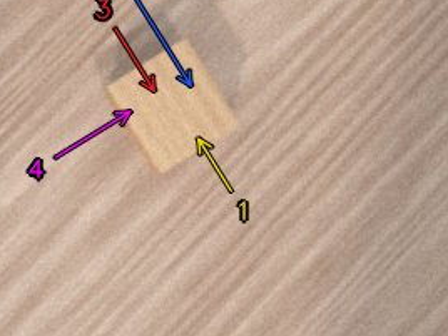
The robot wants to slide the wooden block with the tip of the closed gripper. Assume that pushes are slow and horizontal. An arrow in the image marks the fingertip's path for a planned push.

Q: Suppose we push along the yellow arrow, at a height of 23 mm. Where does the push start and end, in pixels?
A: From (231, 191) to (198, 139)

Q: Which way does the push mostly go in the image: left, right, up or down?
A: up

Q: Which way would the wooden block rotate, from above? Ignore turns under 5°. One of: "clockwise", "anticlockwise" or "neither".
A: neither
